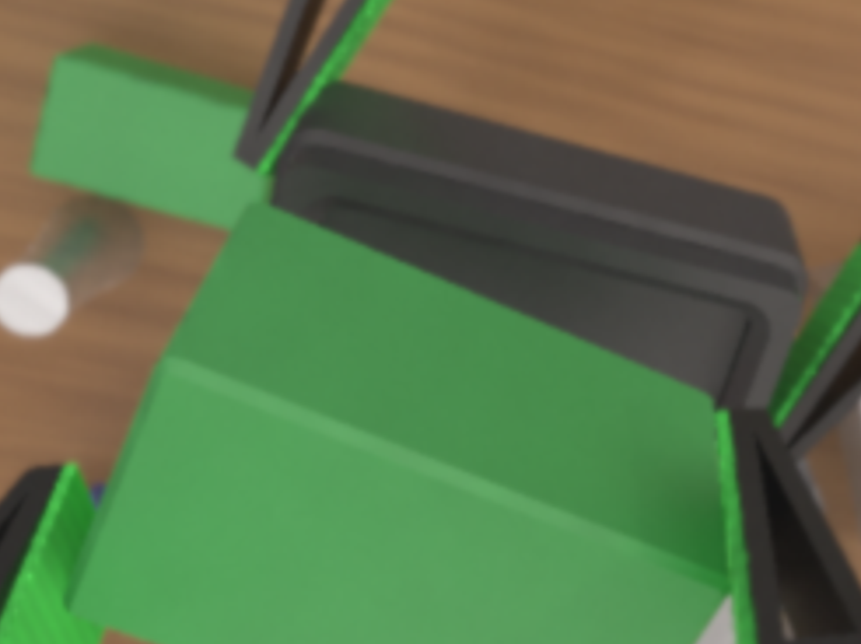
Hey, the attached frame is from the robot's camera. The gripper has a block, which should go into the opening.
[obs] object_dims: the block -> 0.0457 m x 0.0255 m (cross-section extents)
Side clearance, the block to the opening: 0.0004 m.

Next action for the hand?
Turn the block 10° counterclockwise, as seen from its tail end. Shift the block 6.9 mm right and 6.0 mm to the far side. Then slide it straight in.
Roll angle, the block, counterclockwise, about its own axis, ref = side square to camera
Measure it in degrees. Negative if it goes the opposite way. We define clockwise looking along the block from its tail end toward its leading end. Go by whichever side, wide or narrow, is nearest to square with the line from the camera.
-13
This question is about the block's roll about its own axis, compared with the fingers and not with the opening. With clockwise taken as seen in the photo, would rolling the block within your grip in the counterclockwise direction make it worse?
No
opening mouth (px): x=513, y=374
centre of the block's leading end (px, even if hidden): x=438, y=405
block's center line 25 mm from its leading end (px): x=403, y=573
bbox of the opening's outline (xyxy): [276, 210, 756, 519]
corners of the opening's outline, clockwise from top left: x=321, y=210, x=756, y=322, x=683, y=519, x=276, y=425
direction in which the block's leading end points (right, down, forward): [-0.02, -0.48, 0.88]
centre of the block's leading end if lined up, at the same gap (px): x=502, y=469
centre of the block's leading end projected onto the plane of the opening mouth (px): x=456, y=315
